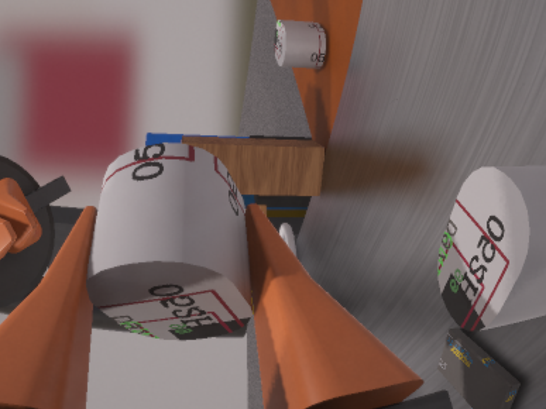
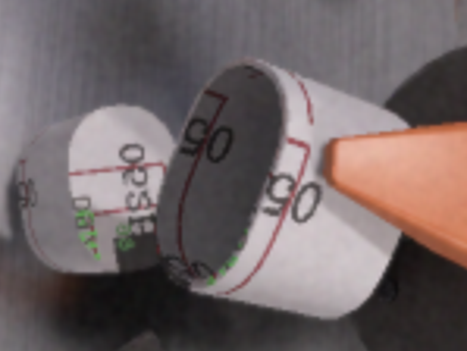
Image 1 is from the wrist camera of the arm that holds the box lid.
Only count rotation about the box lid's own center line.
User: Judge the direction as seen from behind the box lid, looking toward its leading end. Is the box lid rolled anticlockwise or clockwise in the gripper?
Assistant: Anticlockwise
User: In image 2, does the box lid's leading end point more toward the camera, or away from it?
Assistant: Toward
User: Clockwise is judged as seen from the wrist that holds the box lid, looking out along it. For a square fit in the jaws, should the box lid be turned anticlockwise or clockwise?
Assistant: Clockwise
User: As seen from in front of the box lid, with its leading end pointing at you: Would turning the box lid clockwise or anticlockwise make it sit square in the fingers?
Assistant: Anticlockwise
